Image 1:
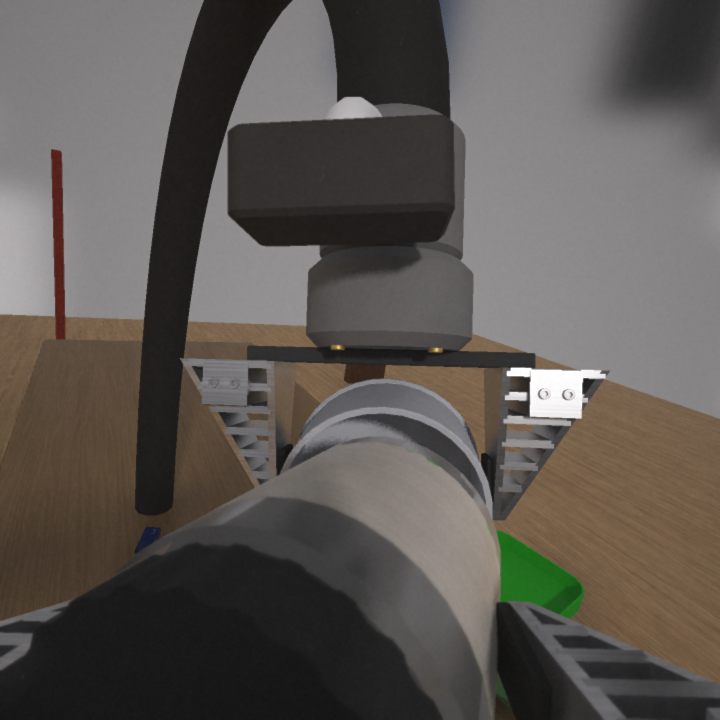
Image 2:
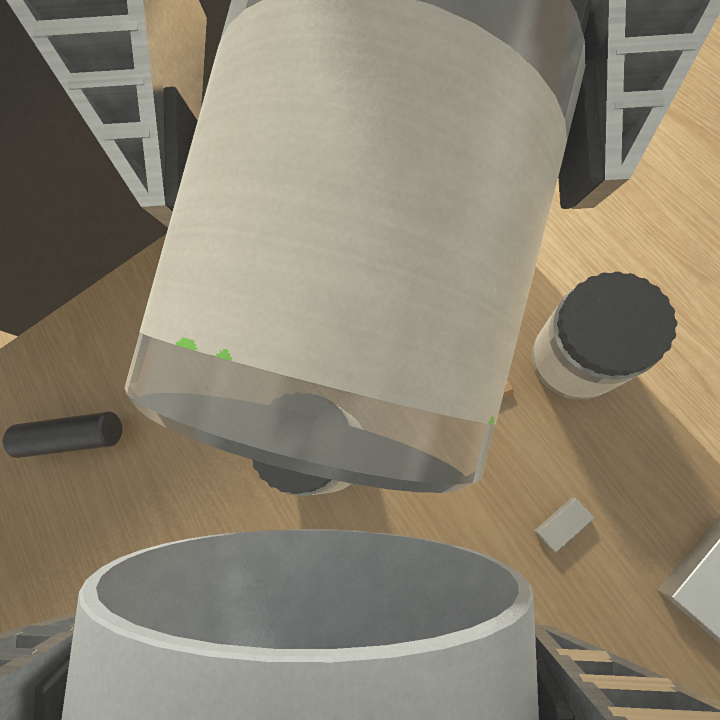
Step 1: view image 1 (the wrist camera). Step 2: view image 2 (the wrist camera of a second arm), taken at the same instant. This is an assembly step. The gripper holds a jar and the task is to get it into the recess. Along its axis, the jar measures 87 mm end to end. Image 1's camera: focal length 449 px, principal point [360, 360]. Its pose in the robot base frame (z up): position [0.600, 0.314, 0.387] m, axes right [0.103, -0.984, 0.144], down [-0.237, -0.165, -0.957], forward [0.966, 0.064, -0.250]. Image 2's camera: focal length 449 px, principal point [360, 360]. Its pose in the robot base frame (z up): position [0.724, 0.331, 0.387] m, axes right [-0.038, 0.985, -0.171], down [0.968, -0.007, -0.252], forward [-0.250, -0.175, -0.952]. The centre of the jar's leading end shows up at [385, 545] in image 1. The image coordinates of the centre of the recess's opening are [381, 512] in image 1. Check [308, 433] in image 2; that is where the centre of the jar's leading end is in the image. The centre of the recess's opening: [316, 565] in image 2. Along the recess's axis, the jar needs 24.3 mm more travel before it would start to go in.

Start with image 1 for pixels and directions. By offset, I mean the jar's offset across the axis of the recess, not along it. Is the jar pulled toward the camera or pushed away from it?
pulled

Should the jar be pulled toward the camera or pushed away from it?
pushed

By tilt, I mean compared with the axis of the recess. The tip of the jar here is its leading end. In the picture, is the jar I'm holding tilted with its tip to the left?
No

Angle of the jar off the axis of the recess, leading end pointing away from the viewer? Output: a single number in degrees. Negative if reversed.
8

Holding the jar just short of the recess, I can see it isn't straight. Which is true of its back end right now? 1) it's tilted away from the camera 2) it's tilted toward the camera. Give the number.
2

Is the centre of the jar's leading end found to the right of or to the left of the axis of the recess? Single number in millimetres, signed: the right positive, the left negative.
2
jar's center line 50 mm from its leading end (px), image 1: [315, 652]
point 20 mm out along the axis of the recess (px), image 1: [378, 545]
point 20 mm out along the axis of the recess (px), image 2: [320, 456]
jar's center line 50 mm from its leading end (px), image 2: [373, 186]
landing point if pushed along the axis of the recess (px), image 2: [302, 568]
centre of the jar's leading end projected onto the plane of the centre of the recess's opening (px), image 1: [387, 505]

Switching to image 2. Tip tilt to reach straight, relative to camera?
11° toward the camera.
